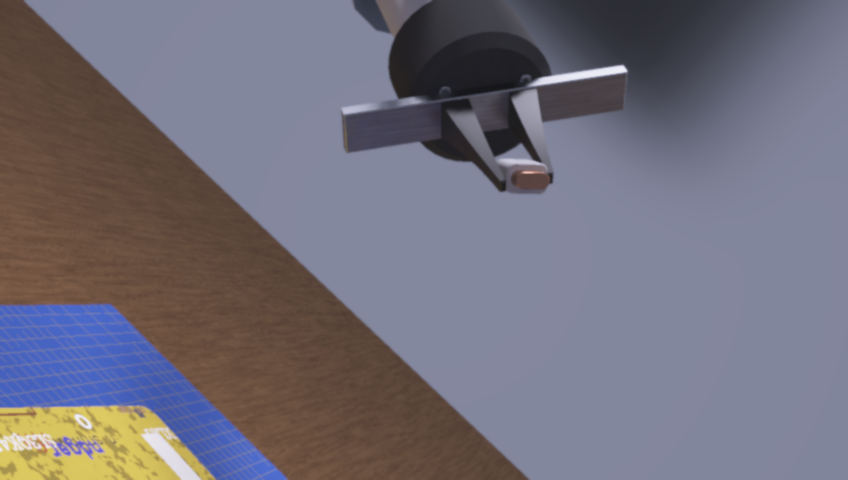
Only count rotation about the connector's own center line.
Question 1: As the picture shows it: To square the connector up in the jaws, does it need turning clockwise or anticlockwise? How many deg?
11 degrees anticlockwise
